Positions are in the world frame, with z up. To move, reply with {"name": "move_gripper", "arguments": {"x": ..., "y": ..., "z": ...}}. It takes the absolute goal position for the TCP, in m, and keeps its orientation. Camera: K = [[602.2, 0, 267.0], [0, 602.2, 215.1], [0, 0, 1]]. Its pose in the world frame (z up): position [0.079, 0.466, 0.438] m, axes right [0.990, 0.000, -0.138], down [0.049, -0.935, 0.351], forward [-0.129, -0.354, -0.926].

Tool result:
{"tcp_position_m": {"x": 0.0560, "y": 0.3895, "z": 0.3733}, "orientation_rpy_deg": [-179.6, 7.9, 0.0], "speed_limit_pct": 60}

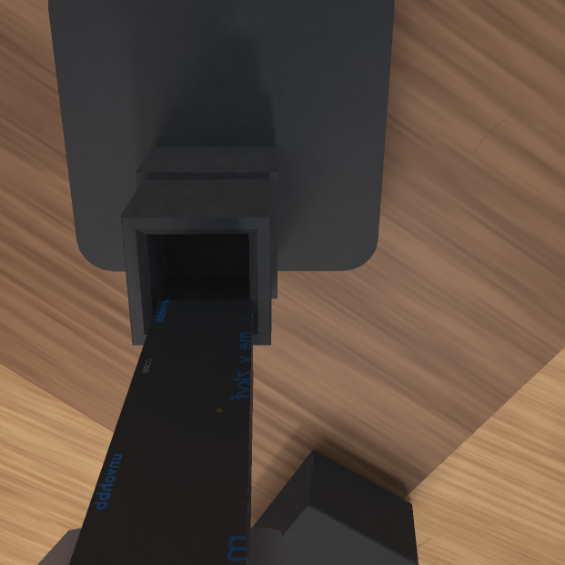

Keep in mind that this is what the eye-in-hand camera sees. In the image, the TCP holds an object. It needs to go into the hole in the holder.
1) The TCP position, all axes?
{"x": 0.0560, "y": 0.3895, "z": 0.3733}
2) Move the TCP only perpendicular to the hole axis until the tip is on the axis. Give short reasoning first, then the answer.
Now at {"x": 0.0560, "y": 0.3895, "z": 0.3733}
Move by {"x": -0.0015, "y": 0.0150, "z": 0.0002}
x: 0.0560 - 0.0015 = 0.0545
y: 0.3895 + 0.0150 = 0.4045
z: 0.3733 + 0.0002 = 0.3735
Answer: {"name": "move_gripper", "arguments": {"x": 0.0545, "y": 0.4045, "z": 0.3735}}
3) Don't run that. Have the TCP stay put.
{"name": "move_gripper", "arguments": {"x": 0.0560, "y": 0.3895, "z": 0.3733}}
